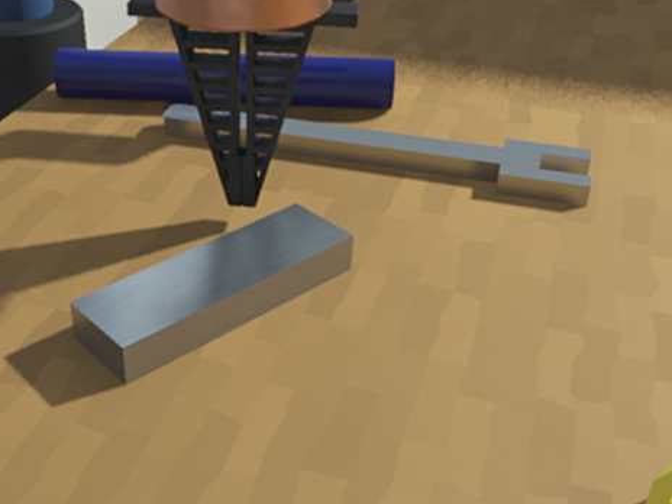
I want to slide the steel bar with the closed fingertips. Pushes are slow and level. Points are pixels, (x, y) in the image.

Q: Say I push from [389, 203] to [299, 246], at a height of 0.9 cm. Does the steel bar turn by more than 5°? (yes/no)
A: no
